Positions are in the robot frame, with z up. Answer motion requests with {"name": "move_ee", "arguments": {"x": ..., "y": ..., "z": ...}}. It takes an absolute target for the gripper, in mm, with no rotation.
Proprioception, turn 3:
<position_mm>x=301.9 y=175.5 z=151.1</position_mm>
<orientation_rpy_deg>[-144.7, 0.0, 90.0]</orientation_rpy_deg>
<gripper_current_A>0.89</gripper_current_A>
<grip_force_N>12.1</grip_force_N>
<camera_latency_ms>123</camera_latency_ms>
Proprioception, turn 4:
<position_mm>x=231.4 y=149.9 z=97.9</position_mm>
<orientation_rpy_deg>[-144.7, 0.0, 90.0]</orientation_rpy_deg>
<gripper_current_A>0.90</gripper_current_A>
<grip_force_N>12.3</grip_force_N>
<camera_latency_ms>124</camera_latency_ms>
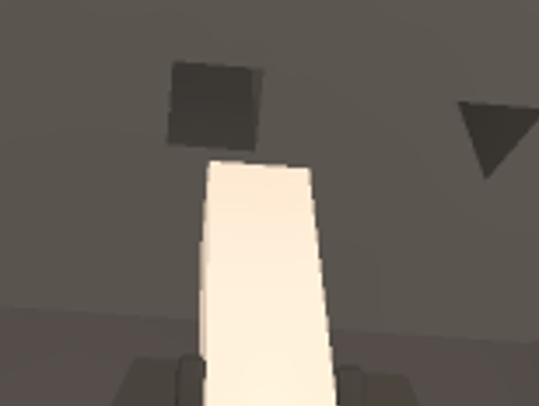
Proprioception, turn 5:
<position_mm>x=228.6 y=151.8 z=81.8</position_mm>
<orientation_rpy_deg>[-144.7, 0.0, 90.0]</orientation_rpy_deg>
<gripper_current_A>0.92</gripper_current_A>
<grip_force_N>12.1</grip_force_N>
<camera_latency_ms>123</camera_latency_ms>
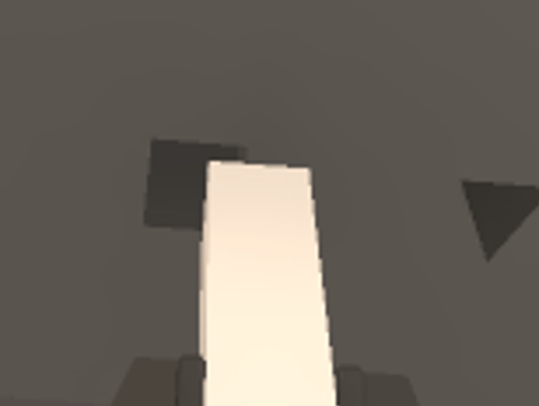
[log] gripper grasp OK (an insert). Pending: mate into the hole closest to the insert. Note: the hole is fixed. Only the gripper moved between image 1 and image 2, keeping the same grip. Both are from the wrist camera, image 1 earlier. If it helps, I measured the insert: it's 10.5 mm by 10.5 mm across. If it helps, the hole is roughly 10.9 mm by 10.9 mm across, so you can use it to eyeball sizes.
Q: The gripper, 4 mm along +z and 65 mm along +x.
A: {"name": "move_ee", "arguments": {"x": 293.6, "y": 151.8, "z": 85.8}}
